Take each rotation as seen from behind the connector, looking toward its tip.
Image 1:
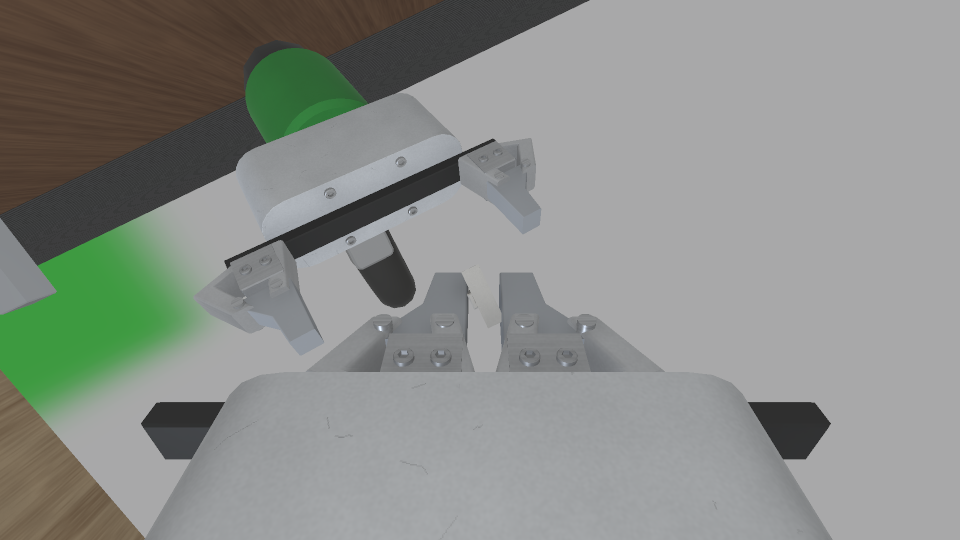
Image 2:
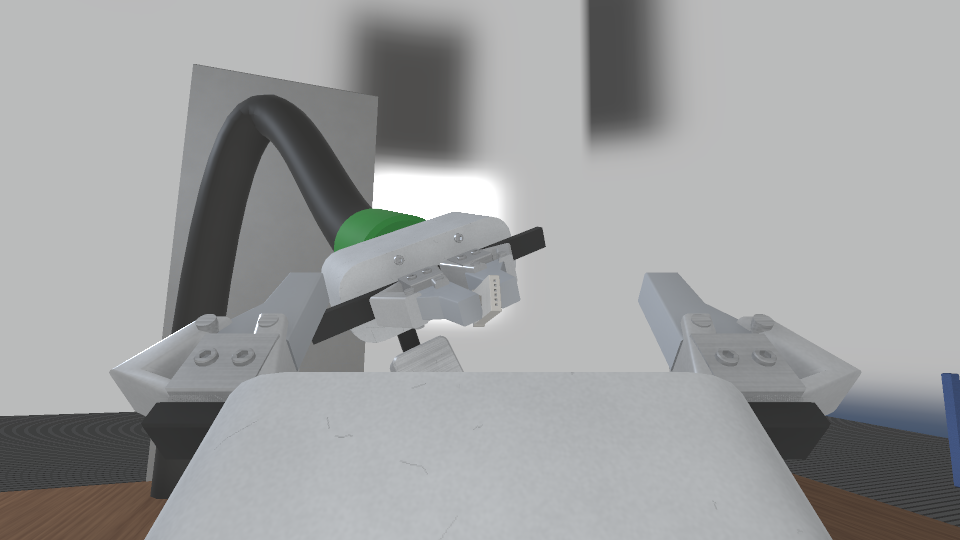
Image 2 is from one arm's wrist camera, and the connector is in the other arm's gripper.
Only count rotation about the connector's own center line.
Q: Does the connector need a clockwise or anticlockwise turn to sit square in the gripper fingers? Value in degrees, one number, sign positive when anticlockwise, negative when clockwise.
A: -25.5
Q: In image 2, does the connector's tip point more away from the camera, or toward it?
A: Toward
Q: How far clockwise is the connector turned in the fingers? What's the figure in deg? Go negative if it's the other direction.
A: -25.5
